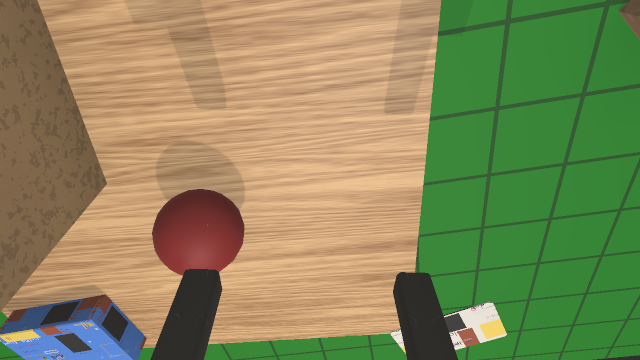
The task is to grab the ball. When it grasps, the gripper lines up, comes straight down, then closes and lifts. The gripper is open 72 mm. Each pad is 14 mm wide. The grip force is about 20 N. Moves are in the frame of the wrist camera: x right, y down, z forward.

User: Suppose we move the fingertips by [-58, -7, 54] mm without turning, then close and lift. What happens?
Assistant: It's held firmly, and lifts cleanly.
